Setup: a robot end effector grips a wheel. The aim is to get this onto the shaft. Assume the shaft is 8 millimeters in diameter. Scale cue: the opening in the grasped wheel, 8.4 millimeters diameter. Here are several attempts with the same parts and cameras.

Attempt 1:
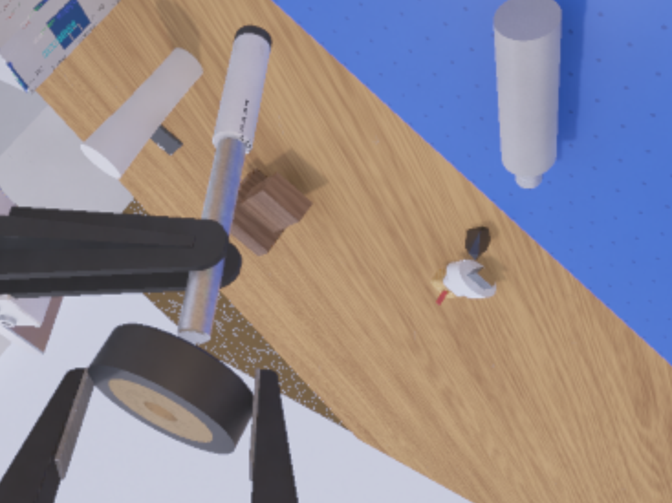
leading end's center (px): (185, 368)
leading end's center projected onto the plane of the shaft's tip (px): (192, 335)
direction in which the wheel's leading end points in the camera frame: [0.41, -0.77, 0.49]

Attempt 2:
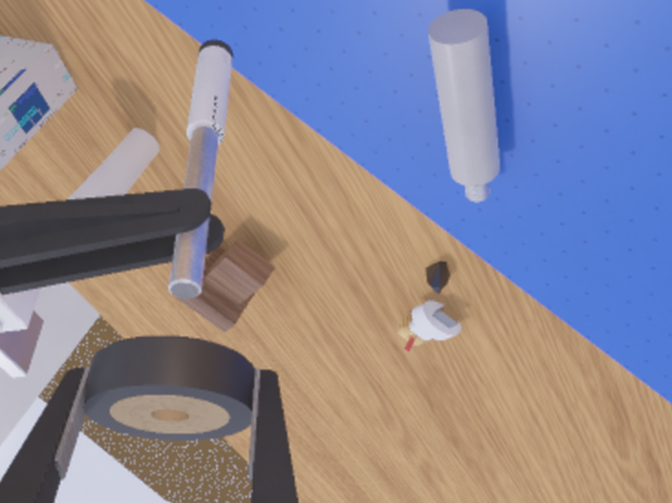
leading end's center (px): (175, 367)
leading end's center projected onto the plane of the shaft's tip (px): (184, 294)
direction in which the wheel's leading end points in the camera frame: [0.00, -0.86, 0.51]
